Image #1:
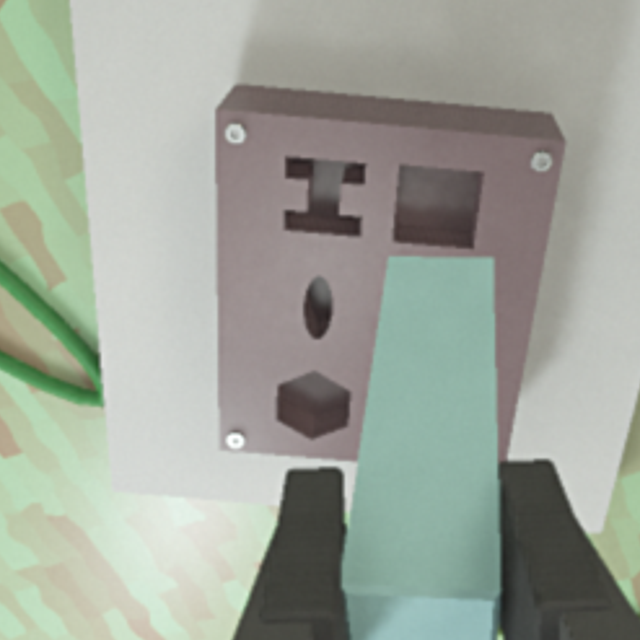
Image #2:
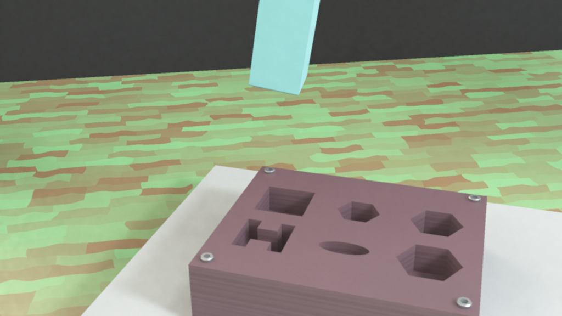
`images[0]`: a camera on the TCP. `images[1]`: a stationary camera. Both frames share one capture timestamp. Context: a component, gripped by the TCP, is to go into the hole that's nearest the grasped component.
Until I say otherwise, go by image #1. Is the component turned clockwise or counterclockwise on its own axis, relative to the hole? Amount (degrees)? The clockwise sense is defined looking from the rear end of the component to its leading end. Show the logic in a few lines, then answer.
Across its leading end, its midline runs from [395, 295] to [486, 297]
Matched to the hole, that would run from [395, 291] to [486, 301]
So it's rolled about 6° counterclockwise
=> Counterclockwise, 6°

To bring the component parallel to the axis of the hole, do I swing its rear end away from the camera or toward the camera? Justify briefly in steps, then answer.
If it were straight, the component would be seen about 28° from end-on
It's seen about 37° from end-on
Its rear end leans 37 - 28 = 9° away from the camera, so its leading end points toward the camera
=> Toward

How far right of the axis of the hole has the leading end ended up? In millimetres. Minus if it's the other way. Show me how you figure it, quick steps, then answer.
Leading end at [440, 296], hole at [437, 207]
Gap along the axis ≈ 56.5 mm
Pushed straight in, it lands at [435, 198]
Its miss has a component of 0.7 px left
Scale that way ≈ 3.77 px/mm
Offset = 0.7 / 3.77 = 0.2 mm
=> -0.2

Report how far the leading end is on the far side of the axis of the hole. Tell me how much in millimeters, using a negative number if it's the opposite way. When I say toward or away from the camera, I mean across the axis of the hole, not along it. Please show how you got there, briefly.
Image #1: leading end at [440, 296], hole at [437, 207]
Image #2: leading end at [278, 82], hole at [285, 200]
Let g be the gap along the axis, d the offset away from image #1's camera, and s the offset to the right in image #1
s ≈ -0.2 mm
In image #1 it looks 18.2 mm out along the axis: 0.37 g + 0.93 d = 18.2
In image #2 it looks 49.4 mm out along the axis: 0.87 g - 0.07 d + 0.48 s = 49.4
Solving: g = 56.7 mm, d = -3.0 mm
=> -3.0
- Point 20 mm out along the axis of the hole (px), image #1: [438, 238]
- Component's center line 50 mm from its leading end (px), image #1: [429, 483]
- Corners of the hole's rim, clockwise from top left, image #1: [399, 164], [484, 171], [473, 249], [391, 242]
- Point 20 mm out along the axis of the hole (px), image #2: [285, 161]
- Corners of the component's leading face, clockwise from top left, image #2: [261, 69], [303, 78], [296, 95], [251, 86]
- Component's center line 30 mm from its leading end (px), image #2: [288, 12]
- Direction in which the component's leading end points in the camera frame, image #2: [-0.14, 0.85, 0.50]
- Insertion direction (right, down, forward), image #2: [0.00, 0.90, 0.43]
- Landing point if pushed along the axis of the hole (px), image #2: [278, 200]
